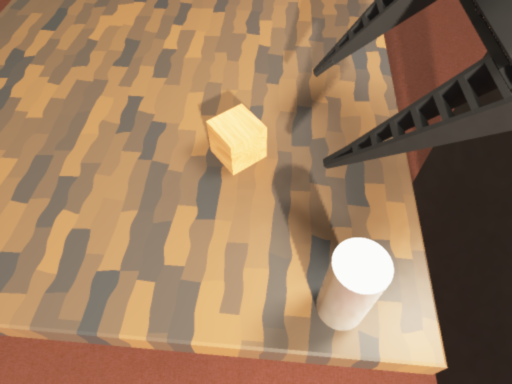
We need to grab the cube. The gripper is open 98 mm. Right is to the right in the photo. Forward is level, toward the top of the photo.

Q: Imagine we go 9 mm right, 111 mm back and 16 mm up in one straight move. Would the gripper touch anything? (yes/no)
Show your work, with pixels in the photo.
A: Path of the gripper's tip: (319, 114) to (355, 221)
Height above the table: 52 mm to 68 mm
After 67 mm, a finger hits the solid steel cylinder at (364, 239).
Answer: yes
